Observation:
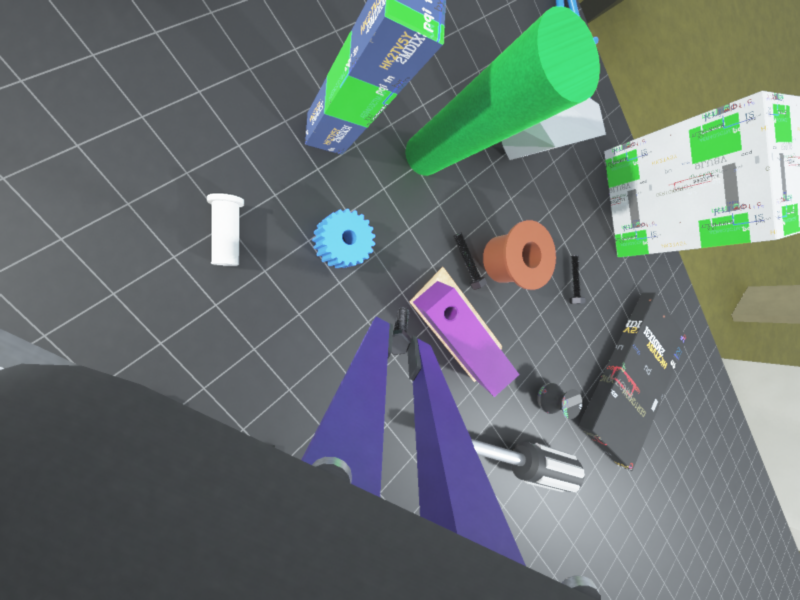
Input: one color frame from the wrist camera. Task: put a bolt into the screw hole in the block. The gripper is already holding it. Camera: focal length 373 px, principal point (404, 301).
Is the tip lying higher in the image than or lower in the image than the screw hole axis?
Higher
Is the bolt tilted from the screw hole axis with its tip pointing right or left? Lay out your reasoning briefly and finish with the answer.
Tip at (403, 312)
30 mm back along its center line: (398, 338)
If it were straight, that would be at (421, 328)
The difference has a component of 21.5 px left
At about 2.29 px/mm, that's 21.5 / 2.29 = 9.4 mm
Its tail end leans asin(9.4 / 30) = 18° that way, so its tip points right
Final answer: Right
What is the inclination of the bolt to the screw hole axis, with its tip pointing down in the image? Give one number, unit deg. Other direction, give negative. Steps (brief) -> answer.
Tip at (403, 312)
30 mm back along its center line: (398, 338)
If it were straight, that would be at (421, 328)
The difference has a component of 10.2 px down in the image
At about 2.27 px/mm, that's 10.2 / 2.27 = 4.5 mm
Its tail end leans asin(4.5 / 30) = 9° that way, so its tip points up in the image
Final answer: -9
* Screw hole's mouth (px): (450, 313)
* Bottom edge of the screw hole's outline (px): (450, 320)
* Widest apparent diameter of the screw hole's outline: 14 px
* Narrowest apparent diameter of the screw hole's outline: 13 px
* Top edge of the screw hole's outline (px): (451, 306)
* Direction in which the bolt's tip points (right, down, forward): [0.06, -0.35, 0.94]
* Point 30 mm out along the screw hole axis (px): (475, 328)
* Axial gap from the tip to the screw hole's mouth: 3.4 mm
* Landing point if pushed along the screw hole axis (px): (401, 310)
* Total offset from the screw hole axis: 26.9 mm
